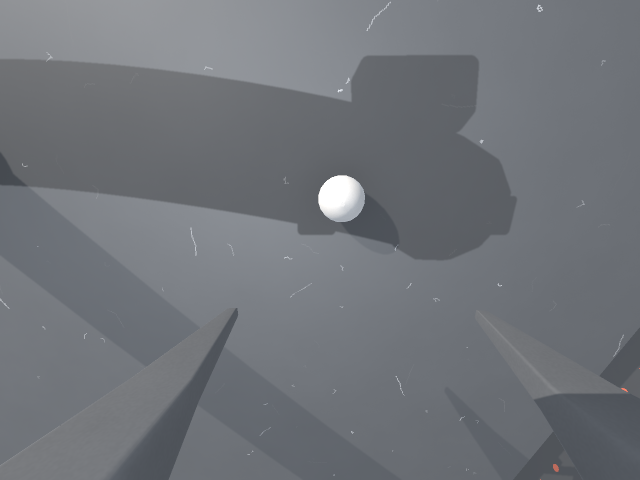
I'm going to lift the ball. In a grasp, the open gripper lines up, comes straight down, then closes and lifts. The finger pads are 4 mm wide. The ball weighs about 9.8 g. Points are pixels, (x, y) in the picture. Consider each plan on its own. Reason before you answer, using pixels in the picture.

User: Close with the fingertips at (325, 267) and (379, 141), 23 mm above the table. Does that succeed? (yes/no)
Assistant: Way in: clear.
The fingers overlap it by 8 mm from their tips.
They meet a corner or a slope.
That's too steep for friction to hold.
Answer: no

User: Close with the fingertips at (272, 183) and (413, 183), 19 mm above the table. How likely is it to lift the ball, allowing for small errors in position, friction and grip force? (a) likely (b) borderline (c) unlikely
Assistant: Way in: clear.
The fingers overlap it by 10 mm from their tips.
They meet a corner or a slope.
That's too steep for friction to hold.
Answer: c

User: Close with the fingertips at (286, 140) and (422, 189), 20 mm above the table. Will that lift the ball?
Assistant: Way in: clear.
Between the pads: nothing. They close 7 mm to the side of it.
Answer: No

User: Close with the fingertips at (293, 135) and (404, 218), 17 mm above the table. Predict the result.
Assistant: Way in: clear.
The fingers overlap it by 8 mm from their tips.
They only catch its edge, so the first finger pushes it aside.
Answer: A finger catches its edge, and pushes it aside.

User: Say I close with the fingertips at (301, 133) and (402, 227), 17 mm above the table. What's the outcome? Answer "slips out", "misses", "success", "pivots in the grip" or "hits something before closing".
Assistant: Way in: clear.
The fingers overlap it by 9 mm from their tips.
They meet a corner or a slope.
That's too steep for friction to hold.
Answer: slips out

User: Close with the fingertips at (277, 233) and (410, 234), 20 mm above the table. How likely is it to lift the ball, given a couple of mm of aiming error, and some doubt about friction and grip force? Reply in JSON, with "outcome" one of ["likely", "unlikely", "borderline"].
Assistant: Way in: clear.
Between the pads: nothing. They close 7 mm to the side of it.
Answer: {"outcome": "unlikely"}
